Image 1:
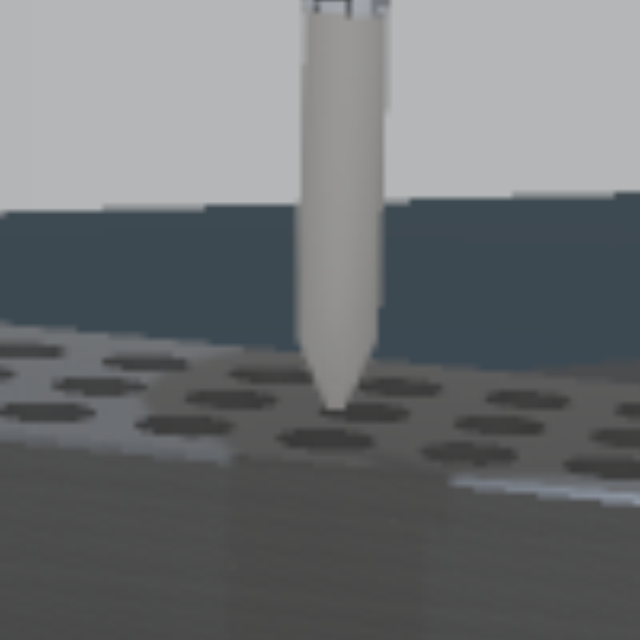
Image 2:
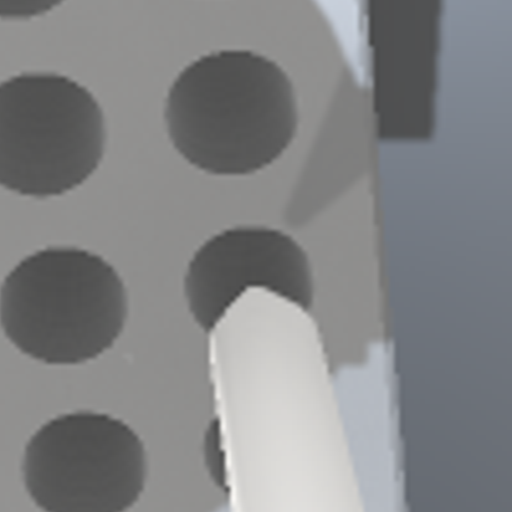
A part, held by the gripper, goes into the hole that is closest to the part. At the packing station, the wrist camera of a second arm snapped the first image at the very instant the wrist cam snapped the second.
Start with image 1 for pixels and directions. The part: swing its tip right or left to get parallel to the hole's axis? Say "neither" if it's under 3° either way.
neither
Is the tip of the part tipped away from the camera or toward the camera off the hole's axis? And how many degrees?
Away, 0.2°
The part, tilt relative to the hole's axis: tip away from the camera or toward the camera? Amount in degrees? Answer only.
Away, 0.2°
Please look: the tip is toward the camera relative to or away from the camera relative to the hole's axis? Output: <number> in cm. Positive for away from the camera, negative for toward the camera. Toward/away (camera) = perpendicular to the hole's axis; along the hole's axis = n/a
-0.05
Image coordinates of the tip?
(335, 406)
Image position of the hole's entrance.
(326, 439)
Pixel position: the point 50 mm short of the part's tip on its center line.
(345, 39)
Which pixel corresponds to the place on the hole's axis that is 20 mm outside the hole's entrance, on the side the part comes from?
(330, 297)
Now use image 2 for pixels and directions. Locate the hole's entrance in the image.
(249, 285)
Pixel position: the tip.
(255, 297)
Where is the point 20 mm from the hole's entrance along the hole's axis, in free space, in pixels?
(268, 383)
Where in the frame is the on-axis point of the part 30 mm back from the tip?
(286, 456)
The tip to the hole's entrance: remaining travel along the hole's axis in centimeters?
0.48 cm
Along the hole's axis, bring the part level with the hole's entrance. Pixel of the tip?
(250, 276)
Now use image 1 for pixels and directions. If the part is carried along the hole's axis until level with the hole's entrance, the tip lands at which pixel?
(334, 440)
